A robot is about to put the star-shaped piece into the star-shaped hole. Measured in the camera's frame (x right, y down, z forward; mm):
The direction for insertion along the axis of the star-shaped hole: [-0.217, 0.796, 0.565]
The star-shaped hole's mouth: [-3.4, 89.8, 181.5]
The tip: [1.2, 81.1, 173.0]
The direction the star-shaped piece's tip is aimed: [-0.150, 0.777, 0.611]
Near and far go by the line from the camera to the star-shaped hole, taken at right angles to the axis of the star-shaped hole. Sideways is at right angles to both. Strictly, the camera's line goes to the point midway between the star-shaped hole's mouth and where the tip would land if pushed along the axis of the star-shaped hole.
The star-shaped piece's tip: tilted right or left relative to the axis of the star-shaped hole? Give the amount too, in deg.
Right, 3°
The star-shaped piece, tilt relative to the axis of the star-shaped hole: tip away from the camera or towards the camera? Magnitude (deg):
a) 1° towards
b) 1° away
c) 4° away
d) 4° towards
c
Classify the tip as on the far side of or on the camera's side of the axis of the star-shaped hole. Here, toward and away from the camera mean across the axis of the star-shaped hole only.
Camera's side
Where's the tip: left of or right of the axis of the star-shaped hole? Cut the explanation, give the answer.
Right
